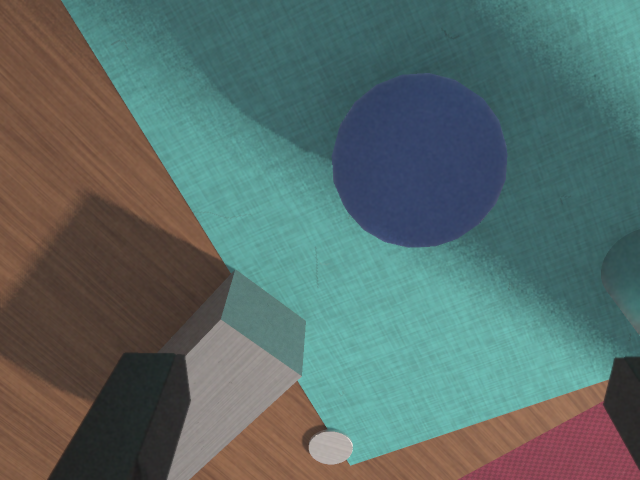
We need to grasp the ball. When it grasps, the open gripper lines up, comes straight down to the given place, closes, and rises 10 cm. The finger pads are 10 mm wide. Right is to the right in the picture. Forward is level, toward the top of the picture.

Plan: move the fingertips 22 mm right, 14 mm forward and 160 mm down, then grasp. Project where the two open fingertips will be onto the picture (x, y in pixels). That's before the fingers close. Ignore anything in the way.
(332, 78) and (510, 78)

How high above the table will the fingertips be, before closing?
27 mm

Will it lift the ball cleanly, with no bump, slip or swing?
No
